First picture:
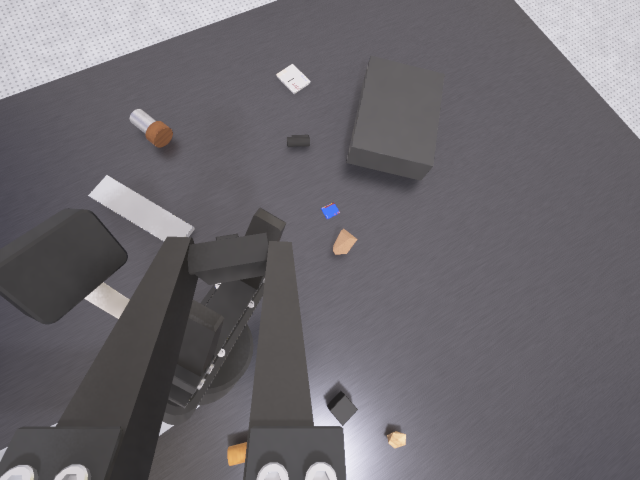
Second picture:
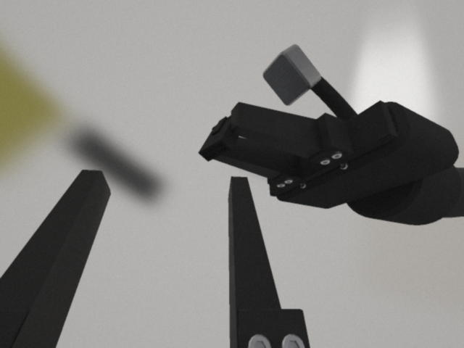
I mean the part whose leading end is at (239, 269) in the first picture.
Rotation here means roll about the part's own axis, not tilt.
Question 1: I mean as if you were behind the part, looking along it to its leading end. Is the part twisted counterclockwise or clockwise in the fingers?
Counterclockwise
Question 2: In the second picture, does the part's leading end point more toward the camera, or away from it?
Toward
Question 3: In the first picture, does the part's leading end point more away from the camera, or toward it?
Away
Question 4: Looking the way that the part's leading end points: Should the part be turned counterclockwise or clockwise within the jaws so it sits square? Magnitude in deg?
Clockwise, 12°
